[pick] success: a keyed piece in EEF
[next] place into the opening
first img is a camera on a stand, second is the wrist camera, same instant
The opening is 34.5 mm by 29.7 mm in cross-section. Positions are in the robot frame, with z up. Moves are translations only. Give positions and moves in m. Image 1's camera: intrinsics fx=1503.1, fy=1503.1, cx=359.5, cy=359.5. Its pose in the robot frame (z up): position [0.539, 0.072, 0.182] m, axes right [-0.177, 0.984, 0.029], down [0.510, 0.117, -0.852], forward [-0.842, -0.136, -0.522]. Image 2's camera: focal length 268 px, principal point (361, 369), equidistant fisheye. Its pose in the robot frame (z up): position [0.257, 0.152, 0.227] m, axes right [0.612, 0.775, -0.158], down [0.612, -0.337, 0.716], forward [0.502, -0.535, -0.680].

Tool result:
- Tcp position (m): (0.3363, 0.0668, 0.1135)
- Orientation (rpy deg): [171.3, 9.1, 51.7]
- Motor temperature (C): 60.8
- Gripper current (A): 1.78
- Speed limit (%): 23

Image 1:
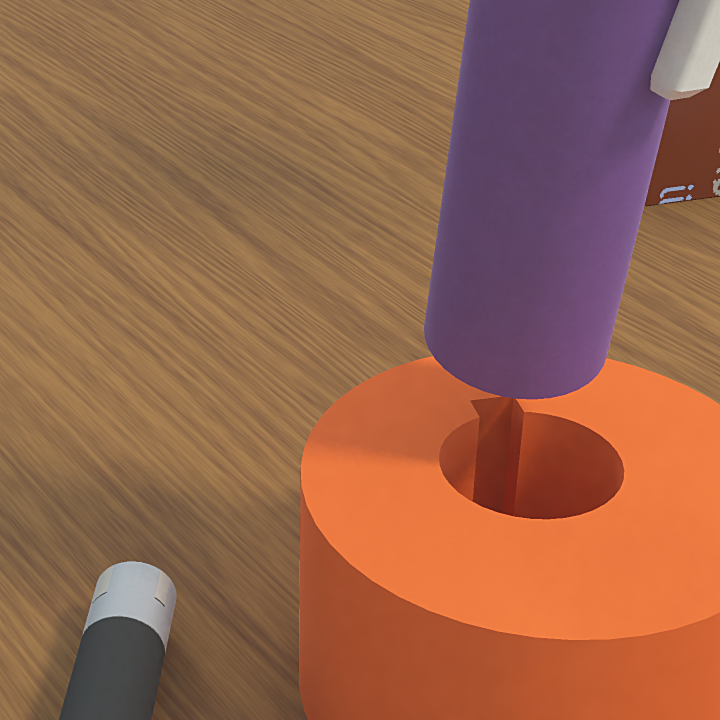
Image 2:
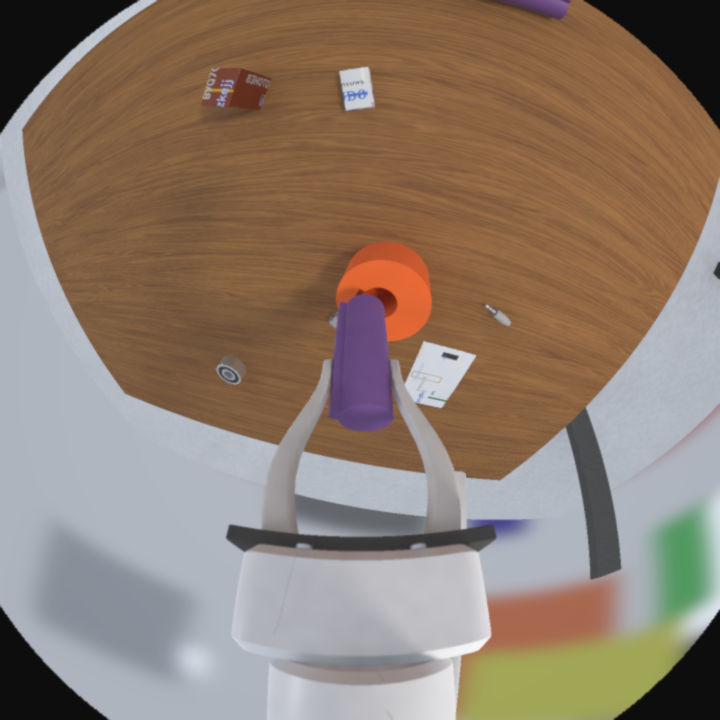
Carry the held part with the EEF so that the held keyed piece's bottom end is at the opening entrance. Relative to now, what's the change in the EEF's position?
(0.0087, 0.0048, -0.0179)
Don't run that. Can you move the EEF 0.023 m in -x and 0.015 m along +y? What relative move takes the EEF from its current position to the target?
(-0.0230, 0.0150, 0.0000)
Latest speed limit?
23%
